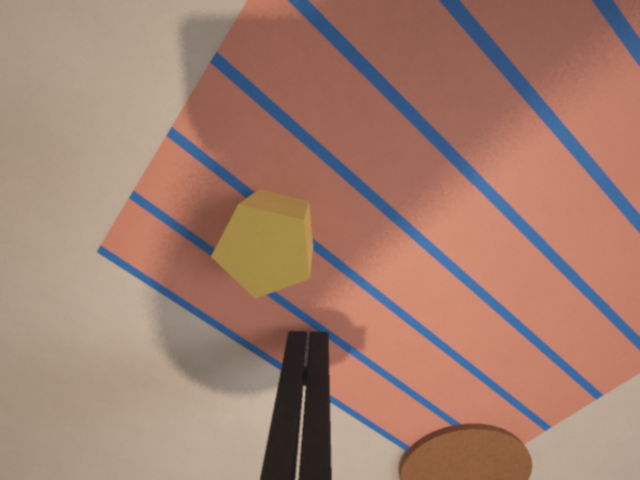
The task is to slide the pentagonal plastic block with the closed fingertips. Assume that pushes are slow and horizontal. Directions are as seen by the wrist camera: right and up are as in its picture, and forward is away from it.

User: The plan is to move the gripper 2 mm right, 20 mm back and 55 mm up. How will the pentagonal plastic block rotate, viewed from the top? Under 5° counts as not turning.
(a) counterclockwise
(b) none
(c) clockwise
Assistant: a

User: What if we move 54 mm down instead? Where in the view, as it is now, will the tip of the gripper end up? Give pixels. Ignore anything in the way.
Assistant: [308, 435]
